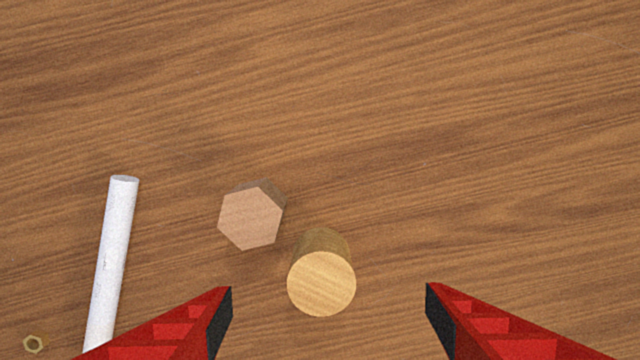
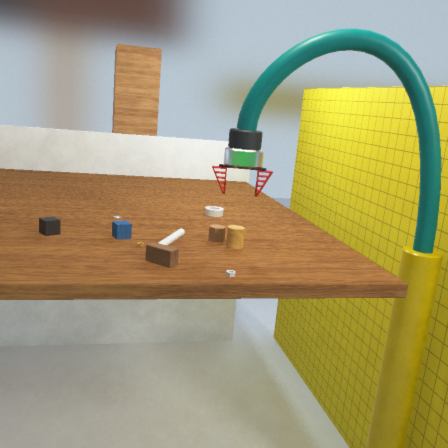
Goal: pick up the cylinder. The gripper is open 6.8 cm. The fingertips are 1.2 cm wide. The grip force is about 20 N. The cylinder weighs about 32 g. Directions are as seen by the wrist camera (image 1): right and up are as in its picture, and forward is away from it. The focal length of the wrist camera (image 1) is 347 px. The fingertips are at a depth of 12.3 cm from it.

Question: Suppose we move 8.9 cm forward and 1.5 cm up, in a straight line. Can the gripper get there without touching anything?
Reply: No.

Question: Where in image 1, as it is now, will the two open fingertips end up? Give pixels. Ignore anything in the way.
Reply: (269, 225) and (380, 223)

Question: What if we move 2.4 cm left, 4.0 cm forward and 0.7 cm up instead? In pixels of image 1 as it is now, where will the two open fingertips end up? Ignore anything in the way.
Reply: (203, 255) and (348, 253)

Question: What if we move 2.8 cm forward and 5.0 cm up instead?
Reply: (248, 164) and (405, 161)

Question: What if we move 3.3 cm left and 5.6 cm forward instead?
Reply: (194, 263) and (327, 261)
